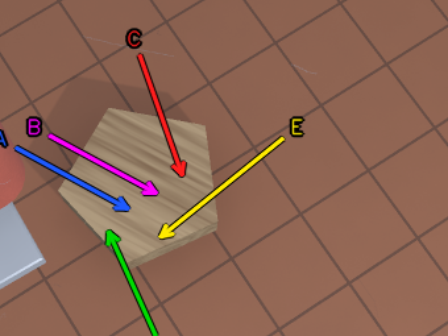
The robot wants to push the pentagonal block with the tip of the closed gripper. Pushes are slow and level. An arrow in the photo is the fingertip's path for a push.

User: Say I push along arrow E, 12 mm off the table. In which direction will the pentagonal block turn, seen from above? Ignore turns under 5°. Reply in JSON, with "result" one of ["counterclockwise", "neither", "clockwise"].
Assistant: {"result": "clockwise"}
